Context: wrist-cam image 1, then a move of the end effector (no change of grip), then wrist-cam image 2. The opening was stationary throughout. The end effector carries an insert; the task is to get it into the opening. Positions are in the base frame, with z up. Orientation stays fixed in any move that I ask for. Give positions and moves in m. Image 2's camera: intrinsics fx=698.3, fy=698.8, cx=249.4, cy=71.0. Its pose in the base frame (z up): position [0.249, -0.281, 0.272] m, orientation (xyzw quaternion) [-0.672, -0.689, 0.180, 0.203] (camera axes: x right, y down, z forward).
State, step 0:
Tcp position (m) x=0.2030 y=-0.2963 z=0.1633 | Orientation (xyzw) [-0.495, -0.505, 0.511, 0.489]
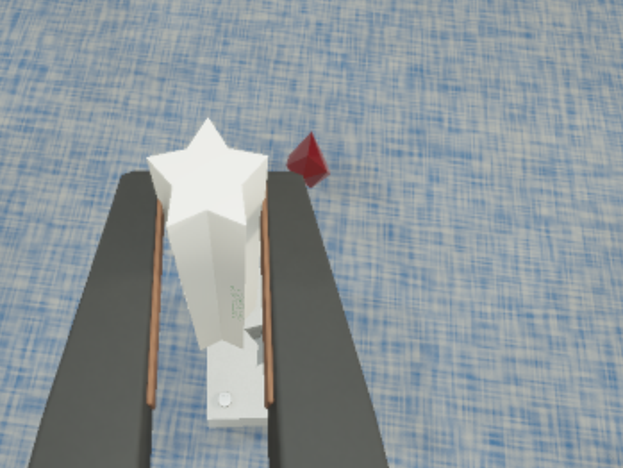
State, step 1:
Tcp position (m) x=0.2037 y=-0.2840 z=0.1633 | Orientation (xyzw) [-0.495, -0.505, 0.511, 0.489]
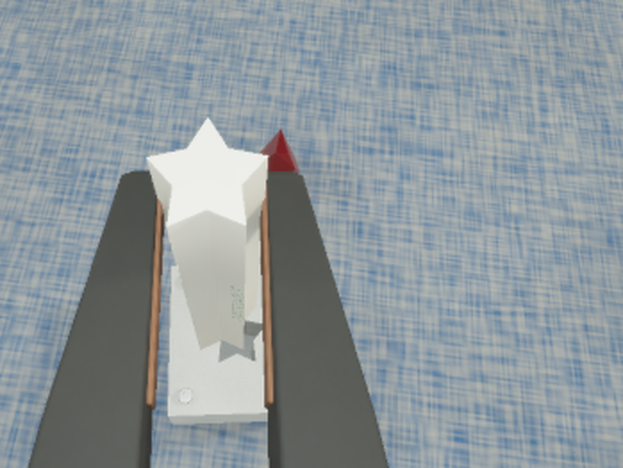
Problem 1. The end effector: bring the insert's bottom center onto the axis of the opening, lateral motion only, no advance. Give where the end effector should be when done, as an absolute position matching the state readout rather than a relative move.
x=0.1953 y=-0.2792 z=0.1633

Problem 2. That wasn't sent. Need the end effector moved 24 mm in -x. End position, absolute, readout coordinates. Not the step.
x=0.1797 y=-0.2840 z=0.1633

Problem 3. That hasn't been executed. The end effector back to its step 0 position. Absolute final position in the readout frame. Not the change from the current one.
x=0.2030 y=-0.2963 z=0.1633
